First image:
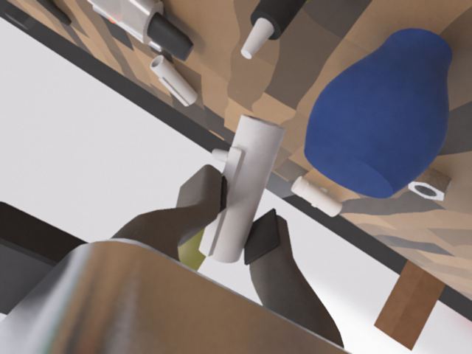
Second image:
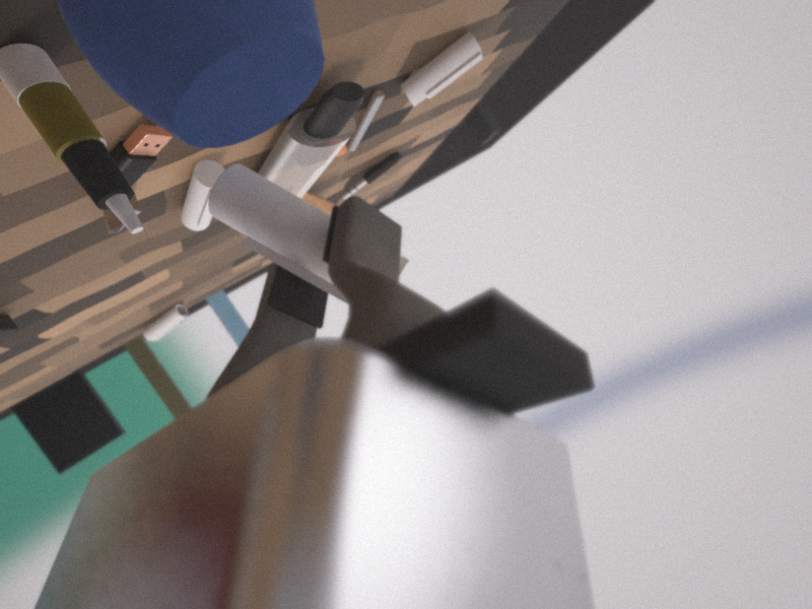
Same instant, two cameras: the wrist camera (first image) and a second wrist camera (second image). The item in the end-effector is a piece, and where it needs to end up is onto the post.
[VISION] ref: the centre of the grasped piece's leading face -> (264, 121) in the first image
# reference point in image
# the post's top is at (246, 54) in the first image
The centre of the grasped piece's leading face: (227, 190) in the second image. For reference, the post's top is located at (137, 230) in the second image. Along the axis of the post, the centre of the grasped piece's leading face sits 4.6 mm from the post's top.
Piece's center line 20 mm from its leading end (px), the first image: (245, 177)
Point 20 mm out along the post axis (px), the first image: (203, 116)
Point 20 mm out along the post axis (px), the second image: (181, 294)
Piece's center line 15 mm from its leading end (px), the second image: (277, 219)
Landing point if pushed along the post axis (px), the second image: (216, 175)
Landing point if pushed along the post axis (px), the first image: (271, 109)
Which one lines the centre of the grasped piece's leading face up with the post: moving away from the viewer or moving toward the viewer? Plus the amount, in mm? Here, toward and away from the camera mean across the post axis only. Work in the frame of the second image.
9.0 mm away
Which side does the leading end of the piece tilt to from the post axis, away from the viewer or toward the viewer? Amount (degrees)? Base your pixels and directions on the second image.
12 degrees away
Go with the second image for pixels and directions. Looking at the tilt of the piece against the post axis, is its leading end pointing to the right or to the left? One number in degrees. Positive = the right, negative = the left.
-25
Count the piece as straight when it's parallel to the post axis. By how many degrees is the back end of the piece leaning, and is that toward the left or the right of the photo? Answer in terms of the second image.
25°, toward the right.
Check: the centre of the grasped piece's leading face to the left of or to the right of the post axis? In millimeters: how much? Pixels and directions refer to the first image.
14.9 mm right
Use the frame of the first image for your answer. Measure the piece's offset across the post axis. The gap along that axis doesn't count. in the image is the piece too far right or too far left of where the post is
too far right
